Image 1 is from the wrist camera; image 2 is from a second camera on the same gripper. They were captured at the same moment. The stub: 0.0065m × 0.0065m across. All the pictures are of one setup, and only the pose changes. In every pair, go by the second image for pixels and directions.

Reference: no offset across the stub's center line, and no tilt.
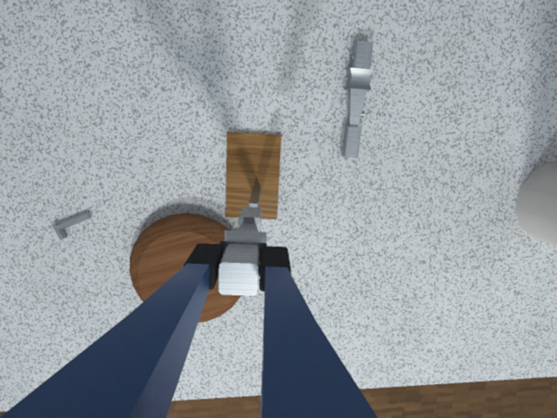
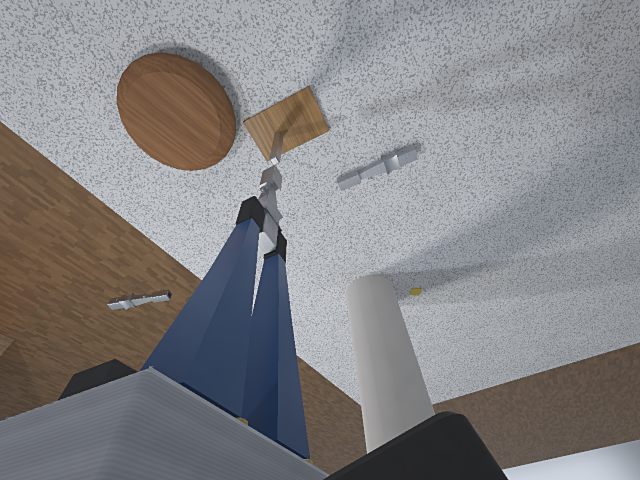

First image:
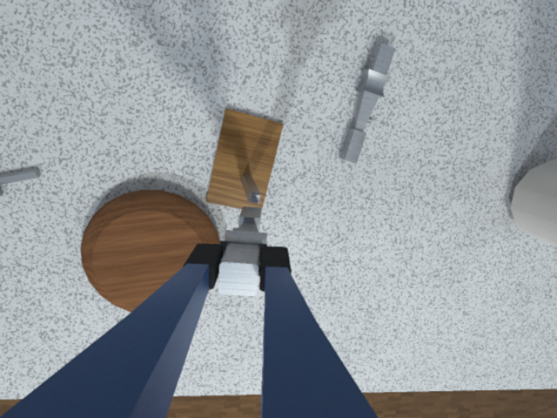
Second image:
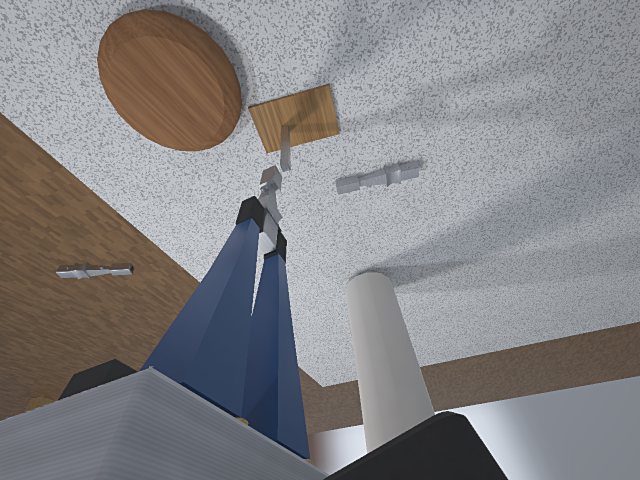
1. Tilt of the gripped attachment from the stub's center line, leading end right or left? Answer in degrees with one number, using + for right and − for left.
+3

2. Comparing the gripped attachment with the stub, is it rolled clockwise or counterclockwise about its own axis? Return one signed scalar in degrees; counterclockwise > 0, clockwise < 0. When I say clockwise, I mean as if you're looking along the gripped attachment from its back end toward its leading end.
+9

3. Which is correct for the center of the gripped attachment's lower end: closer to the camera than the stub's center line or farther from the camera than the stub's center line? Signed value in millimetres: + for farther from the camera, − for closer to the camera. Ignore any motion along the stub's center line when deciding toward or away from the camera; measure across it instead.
+3.7
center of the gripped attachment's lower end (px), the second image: (272, 173)
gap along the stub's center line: 2.8 mm

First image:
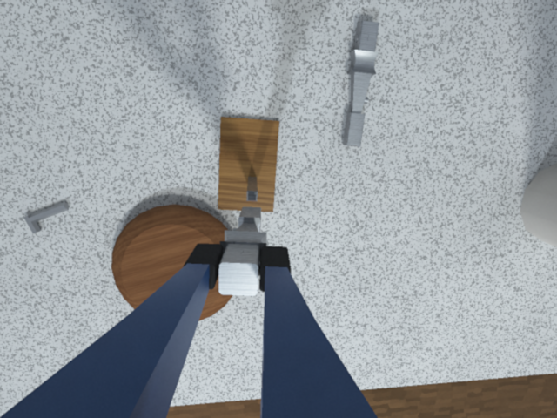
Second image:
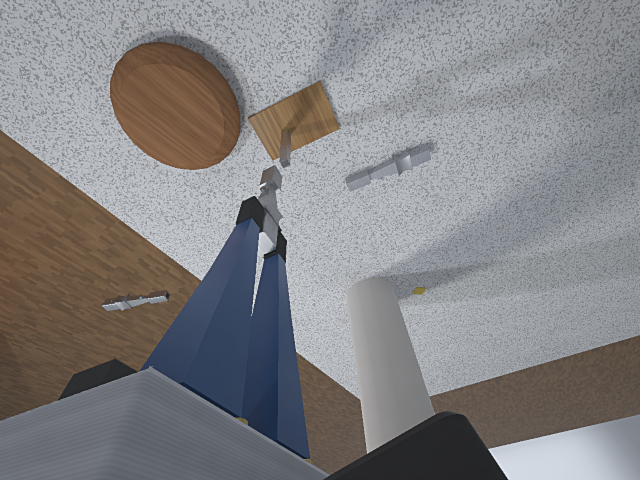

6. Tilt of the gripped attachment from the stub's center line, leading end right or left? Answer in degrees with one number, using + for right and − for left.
+1

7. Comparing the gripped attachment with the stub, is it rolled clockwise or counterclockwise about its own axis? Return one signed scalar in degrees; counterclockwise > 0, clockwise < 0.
+1

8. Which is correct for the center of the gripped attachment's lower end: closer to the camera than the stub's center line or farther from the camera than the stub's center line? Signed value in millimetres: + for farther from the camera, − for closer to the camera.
+5.9
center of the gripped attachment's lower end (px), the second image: (272, 173)
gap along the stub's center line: 6.6 mm
